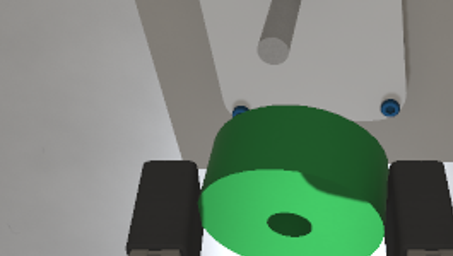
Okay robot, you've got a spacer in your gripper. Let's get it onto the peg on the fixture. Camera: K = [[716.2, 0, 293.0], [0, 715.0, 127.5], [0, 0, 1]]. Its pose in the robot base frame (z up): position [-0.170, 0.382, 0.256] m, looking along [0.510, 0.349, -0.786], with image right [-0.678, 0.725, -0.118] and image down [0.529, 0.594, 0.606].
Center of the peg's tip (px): [272, 51]
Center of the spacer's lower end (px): [300, 161]
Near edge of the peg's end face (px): [275, 37]
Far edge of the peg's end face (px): [270, 64]
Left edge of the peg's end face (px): [257, 47]
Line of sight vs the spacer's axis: 54.2°
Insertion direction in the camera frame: [0.12, -0.61, 0.79]
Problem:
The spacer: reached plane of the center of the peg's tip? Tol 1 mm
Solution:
No
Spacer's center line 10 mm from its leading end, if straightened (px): [294, 195]
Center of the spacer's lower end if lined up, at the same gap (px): [241, 166]
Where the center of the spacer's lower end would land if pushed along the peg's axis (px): [320, 45]
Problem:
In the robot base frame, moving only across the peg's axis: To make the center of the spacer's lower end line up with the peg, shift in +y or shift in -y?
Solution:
-y
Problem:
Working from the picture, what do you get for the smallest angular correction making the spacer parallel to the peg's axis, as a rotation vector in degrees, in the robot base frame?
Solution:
[8, -11, 0]
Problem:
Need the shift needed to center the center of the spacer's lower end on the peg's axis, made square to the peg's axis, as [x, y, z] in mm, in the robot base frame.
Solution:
[10.0, -6.9, 0.0]
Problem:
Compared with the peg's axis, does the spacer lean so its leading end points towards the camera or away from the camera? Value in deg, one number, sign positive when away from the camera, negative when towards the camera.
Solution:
-13.5
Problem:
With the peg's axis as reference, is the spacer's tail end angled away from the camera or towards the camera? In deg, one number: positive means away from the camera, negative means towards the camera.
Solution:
13.5
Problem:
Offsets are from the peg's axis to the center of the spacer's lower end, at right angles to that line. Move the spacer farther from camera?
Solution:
Yes
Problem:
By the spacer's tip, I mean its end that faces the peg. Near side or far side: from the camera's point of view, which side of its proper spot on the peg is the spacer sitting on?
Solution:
Near side
